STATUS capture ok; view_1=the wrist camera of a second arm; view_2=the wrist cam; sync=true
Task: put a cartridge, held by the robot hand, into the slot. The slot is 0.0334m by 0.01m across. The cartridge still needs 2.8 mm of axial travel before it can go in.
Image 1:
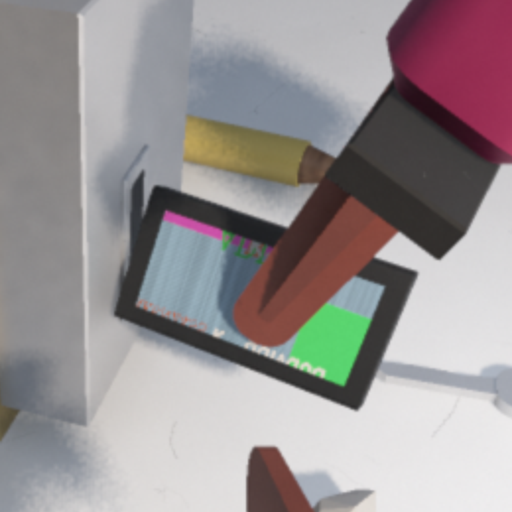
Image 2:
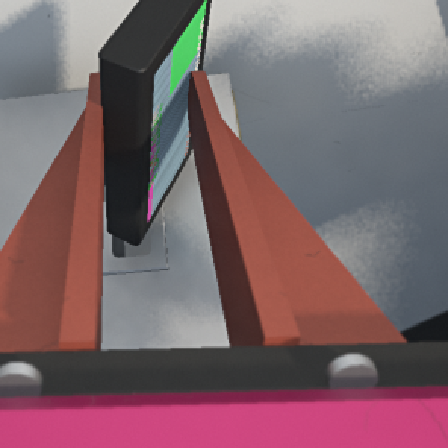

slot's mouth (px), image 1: (136, 237)
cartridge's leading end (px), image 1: (138, 251)
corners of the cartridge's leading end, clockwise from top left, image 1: (152, 184), (165, 185), (126, 313), (112, 316)
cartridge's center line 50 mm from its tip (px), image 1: (332, 322)
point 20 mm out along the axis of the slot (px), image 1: (213, 252)
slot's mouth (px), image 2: (129, 195)
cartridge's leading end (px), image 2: (151, 189)
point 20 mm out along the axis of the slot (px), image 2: (117, 157)
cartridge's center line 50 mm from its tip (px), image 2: (158, 55)
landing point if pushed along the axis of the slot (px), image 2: (152, 194)
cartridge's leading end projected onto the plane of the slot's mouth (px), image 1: (128, 249)
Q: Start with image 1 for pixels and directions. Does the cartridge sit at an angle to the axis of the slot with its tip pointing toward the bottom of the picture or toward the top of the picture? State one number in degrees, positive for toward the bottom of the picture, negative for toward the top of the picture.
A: -8
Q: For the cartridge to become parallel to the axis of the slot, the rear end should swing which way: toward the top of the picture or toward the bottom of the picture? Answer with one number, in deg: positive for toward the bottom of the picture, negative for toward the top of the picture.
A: -8
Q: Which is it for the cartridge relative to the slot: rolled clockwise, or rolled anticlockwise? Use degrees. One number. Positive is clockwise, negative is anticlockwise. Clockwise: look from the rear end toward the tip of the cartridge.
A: 30
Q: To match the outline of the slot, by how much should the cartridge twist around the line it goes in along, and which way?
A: Anticlockwise, 30°.
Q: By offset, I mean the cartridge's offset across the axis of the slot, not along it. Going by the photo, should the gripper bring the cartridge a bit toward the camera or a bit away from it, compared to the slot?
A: A bit away from the camera, 5.0 mm.
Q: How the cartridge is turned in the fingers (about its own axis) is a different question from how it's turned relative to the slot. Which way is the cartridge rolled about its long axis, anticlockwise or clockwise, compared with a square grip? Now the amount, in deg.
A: clockwise, 29°
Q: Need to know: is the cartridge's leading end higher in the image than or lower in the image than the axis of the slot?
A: lower
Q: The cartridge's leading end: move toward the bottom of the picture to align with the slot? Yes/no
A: no
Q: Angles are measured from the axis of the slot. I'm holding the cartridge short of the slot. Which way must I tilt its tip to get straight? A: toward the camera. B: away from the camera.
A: A
